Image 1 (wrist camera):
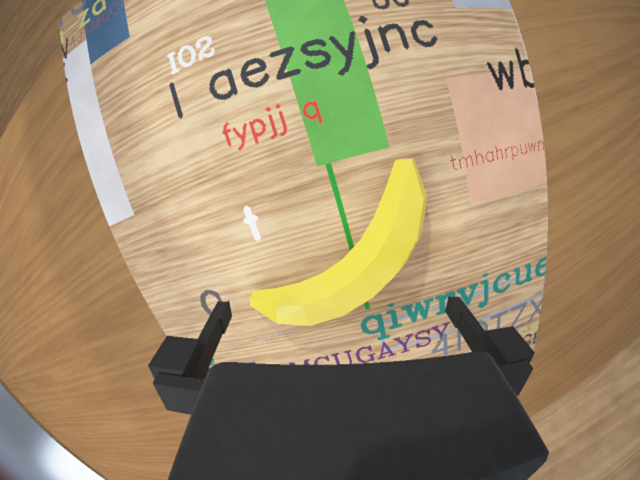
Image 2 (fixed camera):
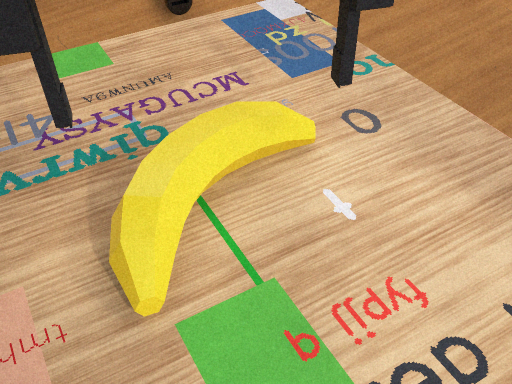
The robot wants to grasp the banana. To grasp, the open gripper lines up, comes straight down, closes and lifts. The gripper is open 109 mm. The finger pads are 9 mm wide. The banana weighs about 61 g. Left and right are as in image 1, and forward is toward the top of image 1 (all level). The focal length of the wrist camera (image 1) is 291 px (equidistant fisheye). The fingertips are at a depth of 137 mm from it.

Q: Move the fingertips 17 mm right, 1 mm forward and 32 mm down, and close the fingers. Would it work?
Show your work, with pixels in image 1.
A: Open fingertips: (272, 276) and (451, 272)
Their height above the table: 11 mm
Way in: clear.
The fingers overlap it by 16 mm from their tips.
Width at the pads: 41 mm
Once gripped, the pads press on it about 5° from head-on.
Weight: about 61 g
Center of mass: (352, 267), 7 mm horizontally from the middle of where it's gripped
The pads can hold that.
Answer: Yes

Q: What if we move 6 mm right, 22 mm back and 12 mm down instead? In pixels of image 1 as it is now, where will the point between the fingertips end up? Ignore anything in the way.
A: (349, 328)

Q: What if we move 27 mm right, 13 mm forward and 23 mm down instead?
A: (389, 264)

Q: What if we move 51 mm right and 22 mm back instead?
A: (432, 338)

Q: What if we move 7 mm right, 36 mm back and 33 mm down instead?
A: (346, 326)
